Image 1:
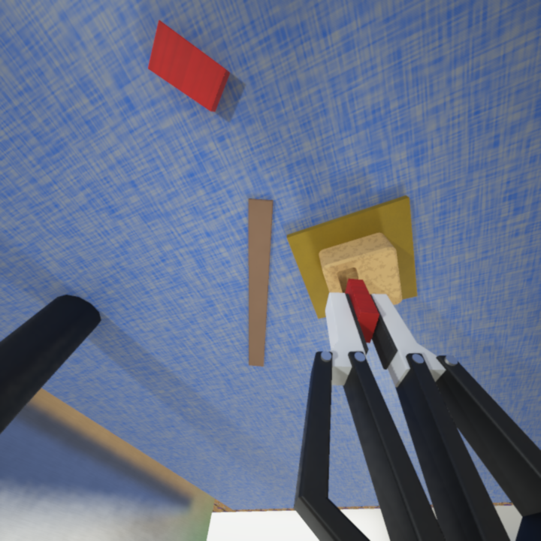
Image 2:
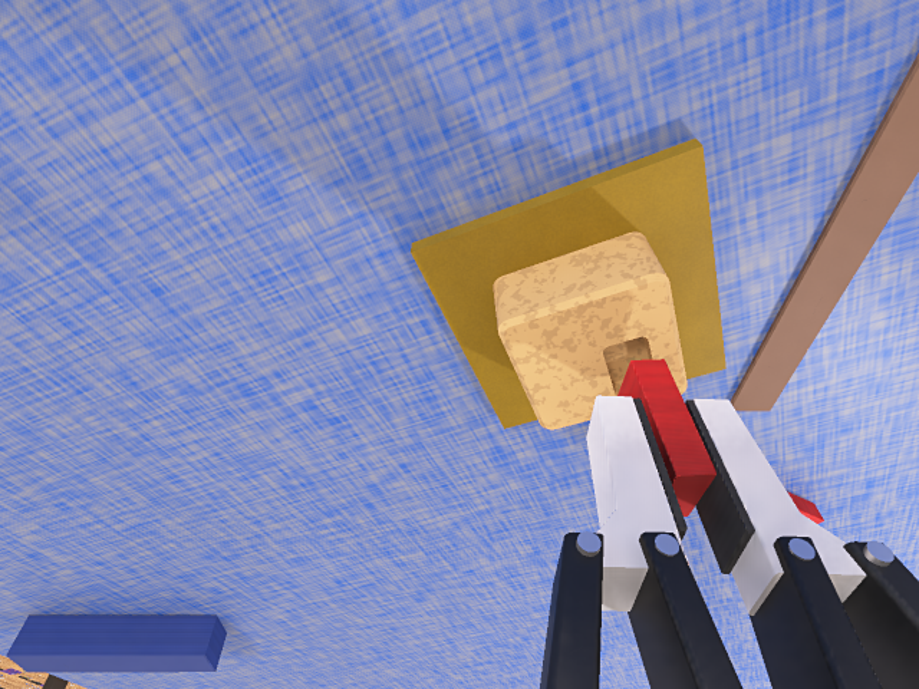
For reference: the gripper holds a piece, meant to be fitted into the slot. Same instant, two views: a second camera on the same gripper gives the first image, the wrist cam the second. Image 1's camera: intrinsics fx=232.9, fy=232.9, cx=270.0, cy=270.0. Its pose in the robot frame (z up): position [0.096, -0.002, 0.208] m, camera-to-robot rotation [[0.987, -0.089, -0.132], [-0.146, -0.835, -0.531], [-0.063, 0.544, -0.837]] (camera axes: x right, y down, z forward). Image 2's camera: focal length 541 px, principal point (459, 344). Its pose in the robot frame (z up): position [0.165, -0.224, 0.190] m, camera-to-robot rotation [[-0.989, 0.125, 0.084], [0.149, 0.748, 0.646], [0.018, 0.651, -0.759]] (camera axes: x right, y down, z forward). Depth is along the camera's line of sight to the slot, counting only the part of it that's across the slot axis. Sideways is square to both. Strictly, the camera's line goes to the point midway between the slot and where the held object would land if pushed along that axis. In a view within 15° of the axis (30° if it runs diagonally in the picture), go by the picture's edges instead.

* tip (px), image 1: (352, 292)
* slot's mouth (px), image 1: (349, 283)
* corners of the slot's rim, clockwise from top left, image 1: (336, 272), (356, 266), (362, 293), (343, 298)
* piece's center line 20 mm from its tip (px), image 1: (359, 310)
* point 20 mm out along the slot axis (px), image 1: (356, 301)
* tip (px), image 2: (638, 383)
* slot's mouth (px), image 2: (631, 370)
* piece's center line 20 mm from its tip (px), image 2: (660, 441)
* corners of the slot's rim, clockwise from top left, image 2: (601, 348), (647, 335), (659, 390), (617, 401)
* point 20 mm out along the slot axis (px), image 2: (650, 420)
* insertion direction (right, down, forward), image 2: [-0.02, -0.65, 0.76]
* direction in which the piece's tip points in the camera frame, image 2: [-0.07, -0.71, 0.70]
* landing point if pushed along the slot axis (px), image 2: (630, 365)
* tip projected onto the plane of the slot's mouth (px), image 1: (350, 285)
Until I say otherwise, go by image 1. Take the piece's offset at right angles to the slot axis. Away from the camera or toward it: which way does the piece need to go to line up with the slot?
toward
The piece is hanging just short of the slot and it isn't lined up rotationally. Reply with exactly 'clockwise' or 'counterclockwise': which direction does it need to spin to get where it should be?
counterclockwise
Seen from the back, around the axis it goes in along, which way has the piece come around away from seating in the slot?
Clockwise
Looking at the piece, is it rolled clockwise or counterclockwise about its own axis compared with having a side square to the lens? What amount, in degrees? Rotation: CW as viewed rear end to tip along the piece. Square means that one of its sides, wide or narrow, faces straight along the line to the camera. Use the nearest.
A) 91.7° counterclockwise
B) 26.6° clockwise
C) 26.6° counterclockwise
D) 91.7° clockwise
B
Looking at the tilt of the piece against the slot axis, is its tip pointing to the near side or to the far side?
far side
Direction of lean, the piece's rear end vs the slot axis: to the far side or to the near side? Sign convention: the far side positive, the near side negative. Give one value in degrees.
-5.9
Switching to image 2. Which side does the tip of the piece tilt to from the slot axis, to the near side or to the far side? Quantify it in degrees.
near side, 5.9°
